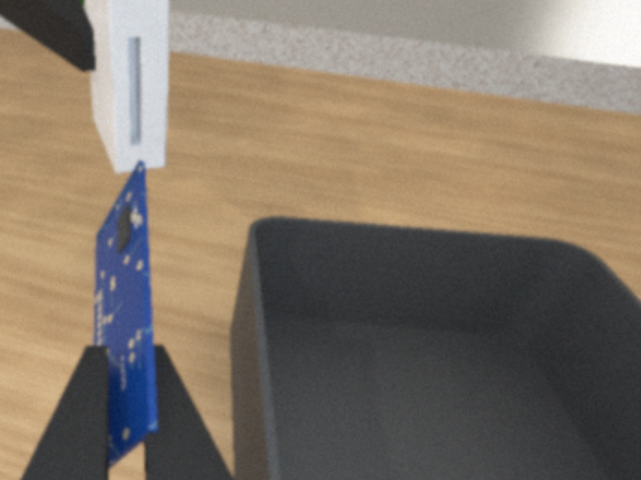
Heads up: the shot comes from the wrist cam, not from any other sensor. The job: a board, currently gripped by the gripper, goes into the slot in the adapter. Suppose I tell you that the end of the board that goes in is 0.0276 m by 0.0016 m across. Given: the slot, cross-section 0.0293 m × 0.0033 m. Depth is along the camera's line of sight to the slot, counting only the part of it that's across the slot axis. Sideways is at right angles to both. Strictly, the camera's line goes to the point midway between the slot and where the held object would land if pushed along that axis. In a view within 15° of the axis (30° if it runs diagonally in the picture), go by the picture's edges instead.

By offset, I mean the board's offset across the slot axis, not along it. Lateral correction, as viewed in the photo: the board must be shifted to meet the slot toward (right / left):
Right

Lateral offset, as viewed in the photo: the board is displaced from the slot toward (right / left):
Left

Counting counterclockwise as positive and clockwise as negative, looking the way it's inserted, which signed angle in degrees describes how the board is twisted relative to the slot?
-24°

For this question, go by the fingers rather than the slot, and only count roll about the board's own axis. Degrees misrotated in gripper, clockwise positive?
+24°

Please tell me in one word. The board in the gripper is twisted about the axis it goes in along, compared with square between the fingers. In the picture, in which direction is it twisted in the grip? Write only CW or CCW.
CW

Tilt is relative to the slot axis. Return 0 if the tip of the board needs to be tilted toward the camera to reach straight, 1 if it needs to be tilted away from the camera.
1

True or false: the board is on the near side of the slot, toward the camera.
False

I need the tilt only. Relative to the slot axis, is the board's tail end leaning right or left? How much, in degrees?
15 degrees left

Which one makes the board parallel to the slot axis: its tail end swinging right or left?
right

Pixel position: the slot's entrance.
(135, 94)

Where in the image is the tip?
(118, 200)

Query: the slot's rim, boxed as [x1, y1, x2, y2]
[127, 36, 141, 145]

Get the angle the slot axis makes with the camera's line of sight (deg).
27

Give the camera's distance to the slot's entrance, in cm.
16.6 cm

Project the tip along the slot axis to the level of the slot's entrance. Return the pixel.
(96, 143)
